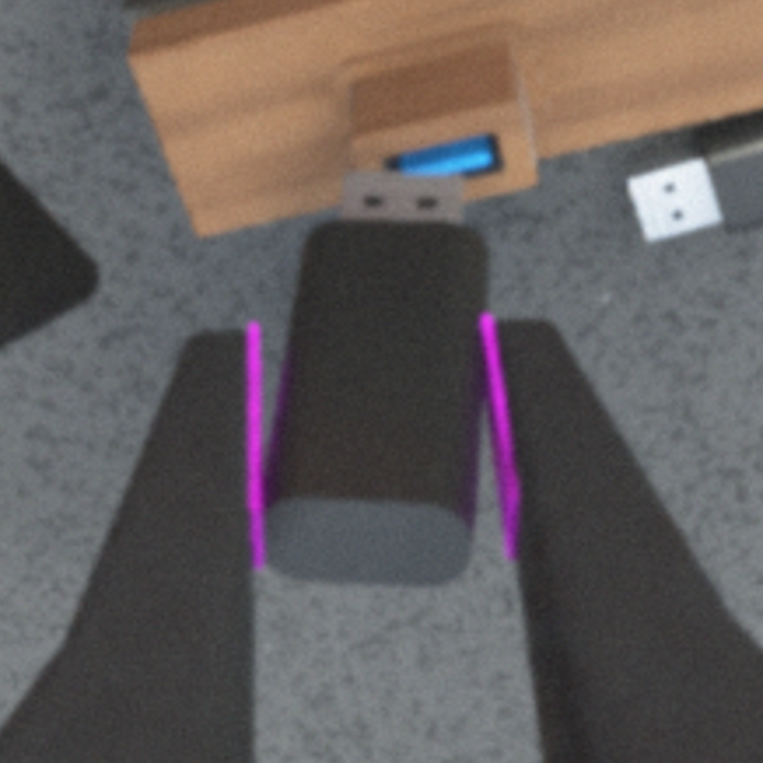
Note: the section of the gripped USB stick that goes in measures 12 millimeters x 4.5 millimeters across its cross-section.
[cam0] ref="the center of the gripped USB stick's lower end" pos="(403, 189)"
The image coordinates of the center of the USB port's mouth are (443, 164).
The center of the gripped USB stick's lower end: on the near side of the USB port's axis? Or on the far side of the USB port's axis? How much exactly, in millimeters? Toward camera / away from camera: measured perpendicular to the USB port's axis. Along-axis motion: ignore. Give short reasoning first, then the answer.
Leading end at (403, 189), USB port at (443, 164)
Gap along the axis ≈ 10.1 mm
Pushed straight in, it lands at (403, 137)
Its miss has a component of 28.4 px to the near side
Scale that way ≈ 8.11 px/mm
Offset = 28.4 / 8.11 = 3.5 mm
So: 3.5 mm to the near side

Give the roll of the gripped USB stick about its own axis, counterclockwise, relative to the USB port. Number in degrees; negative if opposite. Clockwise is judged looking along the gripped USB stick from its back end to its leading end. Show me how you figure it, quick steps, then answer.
Across its leading end, its midline runs from (345, 188) to (462, 191)
Matched to the USB port, that would run from (347, 200) to (461, 178)
So it's rolled about 15° clockwise
So: -15

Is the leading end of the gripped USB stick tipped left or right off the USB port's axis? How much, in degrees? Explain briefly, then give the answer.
Leading end at (403, 189)
50 mm back along its center line: (366, 522)
If it were straight, that would be at (404, 516)
The difference has a component of 38.9 px left
At about 11.96 px/mm, that's 38.9 / 11.96 = 3.3 mm
Its back end leans asin(3.3 / 50) = 4° that way, so its leading end points right
So: 4 deg right

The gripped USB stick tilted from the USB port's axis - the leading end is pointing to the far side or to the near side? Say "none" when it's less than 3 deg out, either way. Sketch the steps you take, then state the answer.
If it were straight, the gripped USB stick would be seen about 33° from end-on
It's seen about 34° from end-on
Its back end leans 34 - 33 = 1° to the far side, so its leading end points to the near side
So: none
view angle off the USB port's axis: 32 deg
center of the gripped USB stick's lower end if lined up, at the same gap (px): (445, 217)
